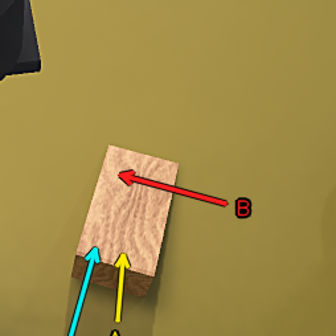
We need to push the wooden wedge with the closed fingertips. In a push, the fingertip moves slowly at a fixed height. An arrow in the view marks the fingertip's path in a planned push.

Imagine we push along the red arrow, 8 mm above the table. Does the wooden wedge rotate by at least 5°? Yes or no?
Yes

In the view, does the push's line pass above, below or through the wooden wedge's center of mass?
Above it

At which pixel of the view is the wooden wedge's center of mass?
[123, 230]

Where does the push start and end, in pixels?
From [225, 203] to [121, 175]
